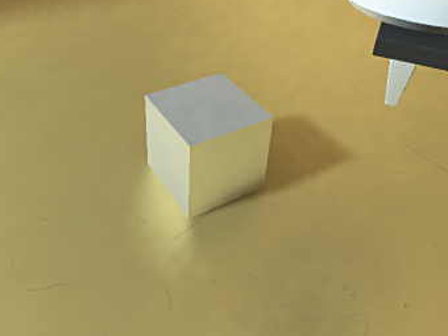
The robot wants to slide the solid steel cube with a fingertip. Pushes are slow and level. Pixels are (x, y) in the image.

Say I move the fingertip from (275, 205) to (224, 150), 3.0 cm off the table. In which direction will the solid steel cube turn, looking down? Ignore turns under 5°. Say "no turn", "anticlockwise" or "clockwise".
no turn
